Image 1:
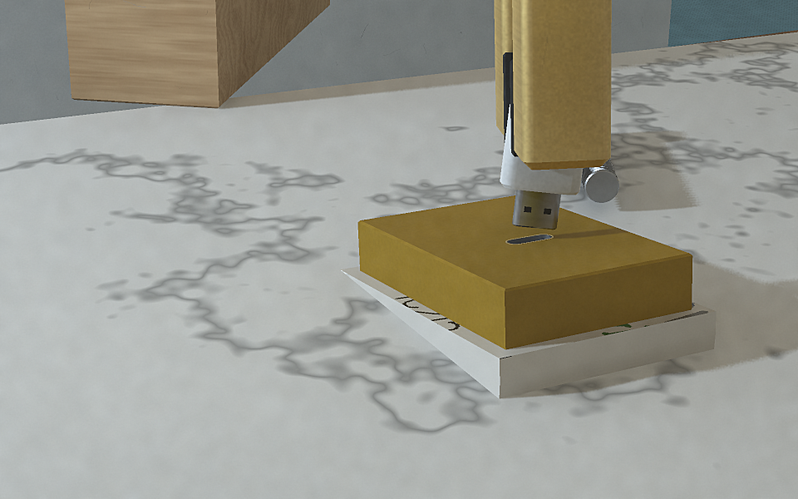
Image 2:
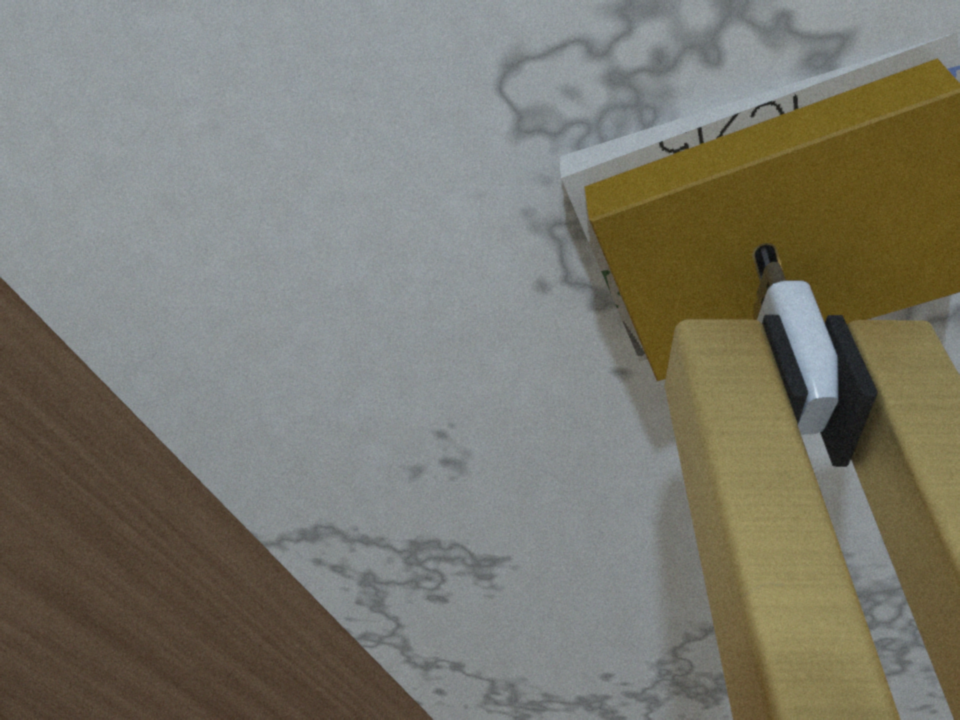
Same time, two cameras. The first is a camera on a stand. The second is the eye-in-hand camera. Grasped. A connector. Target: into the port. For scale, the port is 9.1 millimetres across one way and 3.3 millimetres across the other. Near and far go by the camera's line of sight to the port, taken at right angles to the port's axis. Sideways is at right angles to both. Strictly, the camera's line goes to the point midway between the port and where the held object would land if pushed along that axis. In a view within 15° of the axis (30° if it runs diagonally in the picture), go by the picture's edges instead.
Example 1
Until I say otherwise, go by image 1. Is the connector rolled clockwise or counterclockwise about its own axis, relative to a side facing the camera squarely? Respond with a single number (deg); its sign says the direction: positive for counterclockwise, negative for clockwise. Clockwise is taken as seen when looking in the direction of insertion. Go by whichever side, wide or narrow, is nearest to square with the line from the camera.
10

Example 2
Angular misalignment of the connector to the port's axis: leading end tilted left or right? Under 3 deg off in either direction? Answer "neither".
Left

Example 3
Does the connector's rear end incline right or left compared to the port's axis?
Right

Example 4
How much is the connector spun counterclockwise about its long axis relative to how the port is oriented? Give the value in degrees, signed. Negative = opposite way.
-23

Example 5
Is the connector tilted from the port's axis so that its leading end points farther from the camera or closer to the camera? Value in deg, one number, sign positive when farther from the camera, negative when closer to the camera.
-5

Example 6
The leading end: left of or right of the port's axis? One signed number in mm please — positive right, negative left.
0.9

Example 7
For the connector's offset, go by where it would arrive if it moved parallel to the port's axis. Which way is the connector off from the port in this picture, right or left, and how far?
Right, 0.9 mm
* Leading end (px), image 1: (534, 227)
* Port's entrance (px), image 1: (529, 239)
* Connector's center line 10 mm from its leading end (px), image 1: (541, 173)
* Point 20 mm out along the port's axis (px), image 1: (527, 132)
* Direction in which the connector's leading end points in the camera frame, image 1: [-0.11, 0.97, 0.20]
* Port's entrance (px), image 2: (768, 266)
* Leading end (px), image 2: (767, 279)
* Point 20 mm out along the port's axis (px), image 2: (799, 345)
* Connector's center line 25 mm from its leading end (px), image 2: (811, 402)
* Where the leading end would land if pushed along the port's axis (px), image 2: (764, 270)
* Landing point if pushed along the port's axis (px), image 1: (534, 239)

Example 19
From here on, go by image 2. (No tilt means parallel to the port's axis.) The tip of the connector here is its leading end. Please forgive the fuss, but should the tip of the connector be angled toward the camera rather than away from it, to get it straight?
No

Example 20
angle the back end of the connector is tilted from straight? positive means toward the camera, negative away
-9°
